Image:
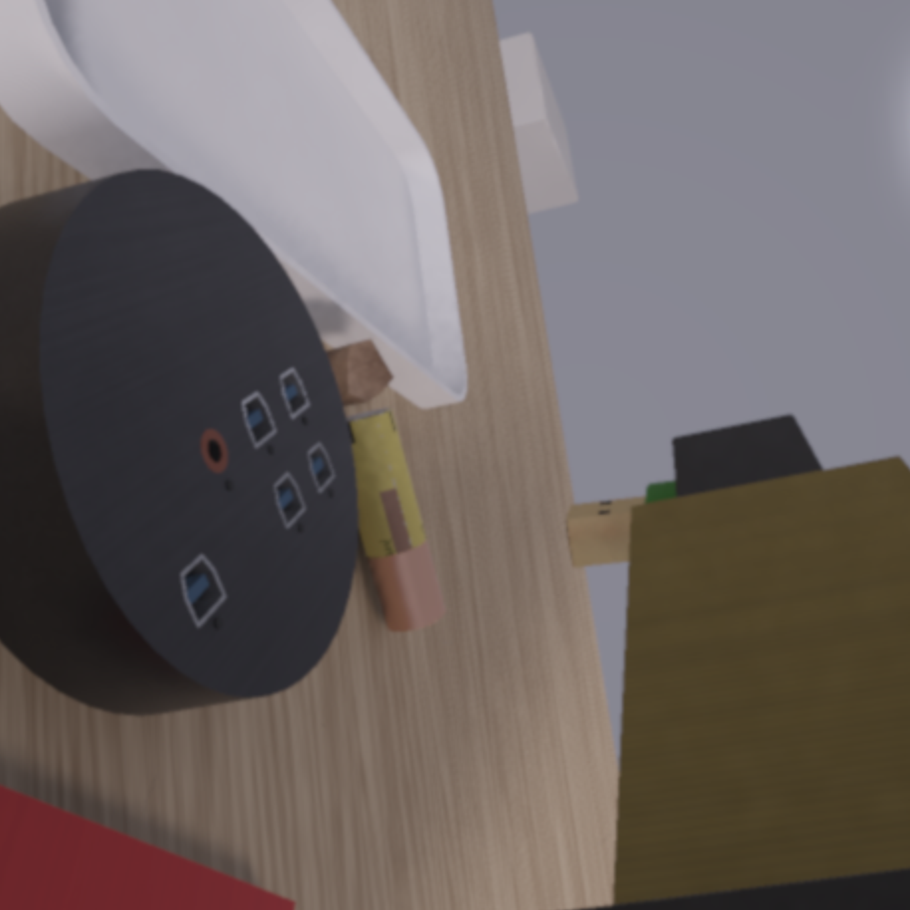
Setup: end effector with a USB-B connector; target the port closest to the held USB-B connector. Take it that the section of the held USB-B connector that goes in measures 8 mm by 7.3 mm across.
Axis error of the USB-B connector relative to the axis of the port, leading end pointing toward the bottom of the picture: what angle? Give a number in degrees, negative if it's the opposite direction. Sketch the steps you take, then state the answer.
Leading end at (571, 534)
10 mm back along its center line: (637, 526)
If it were straight, that would be at (636, 521)
The difference has a component of 4.8 px toward the bottom of the picture
At about 6.73 px/mm, that's 4.8 / 6.73 = 0.7 mm
Its back end leans asin(0.7 / 10) = 4° that way, so its leading end points toward the top of the picture
Answer: -4
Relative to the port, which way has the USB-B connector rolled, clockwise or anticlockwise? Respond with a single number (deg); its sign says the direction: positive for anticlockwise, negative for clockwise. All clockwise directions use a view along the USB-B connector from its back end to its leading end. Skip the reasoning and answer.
-1
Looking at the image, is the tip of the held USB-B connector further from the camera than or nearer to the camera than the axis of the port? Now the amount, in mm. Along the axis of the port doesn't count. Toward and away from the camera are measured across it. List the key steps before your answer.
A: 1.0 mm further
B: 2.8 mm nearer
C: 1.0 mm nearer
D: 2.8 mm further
Leading end at (571, 534), port at (201, 588)
Gap along the axis ≈ 62.9 mm
Pushed straight in, it lands at (193, 604)
Its miss has a component of 10.4 px nearer to the camera
Scale that way ≈ 3.74 px/mm
Offset = 10.4 / 3.74 = 2.8 mm
Answer: B
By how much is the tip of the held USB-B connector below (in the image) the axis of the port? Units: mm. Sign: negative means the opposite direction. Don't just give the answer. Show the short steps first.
Leading end at (571, 534), port at (201, 588)
Gap along the axis ≈ 62.9 mm
Pushed straight in, it lands at (193, 604)
Its miss has a component of 14.6 px toward the bottom of the picture
Scale that way ≈ 6.16 px/mm
Offset = 14.6 / 6.16 = 2.4 mm
Answer: 2.4
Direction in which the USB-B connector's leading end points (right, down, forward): [-0.98, 0.12, 0.15]
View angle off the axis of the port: 57°
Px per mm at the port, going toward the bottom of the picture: 6.1
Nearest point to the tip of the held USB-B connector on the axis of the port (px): (571, 518)
